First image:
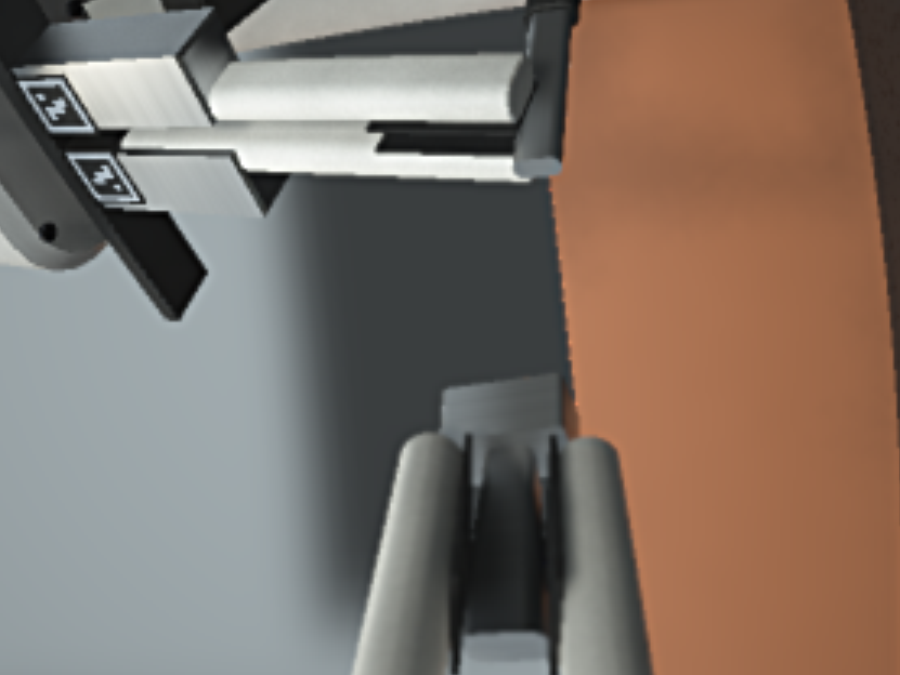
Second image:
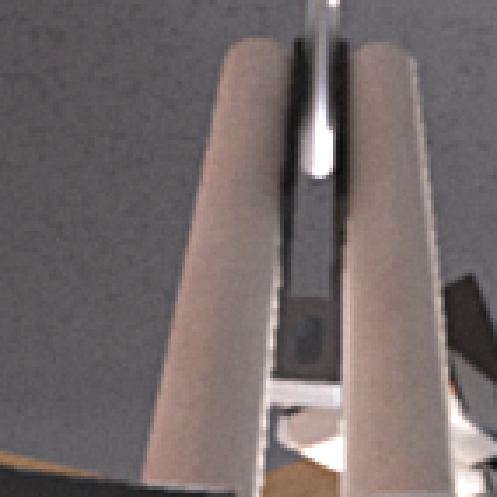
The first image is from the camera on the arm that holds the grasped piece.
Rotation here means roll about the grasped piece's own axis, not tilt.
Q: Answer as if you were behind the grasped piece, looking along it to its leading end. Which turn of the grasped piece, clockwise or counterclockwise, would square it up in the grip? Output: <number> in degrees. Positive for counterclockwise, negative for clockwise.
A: -16
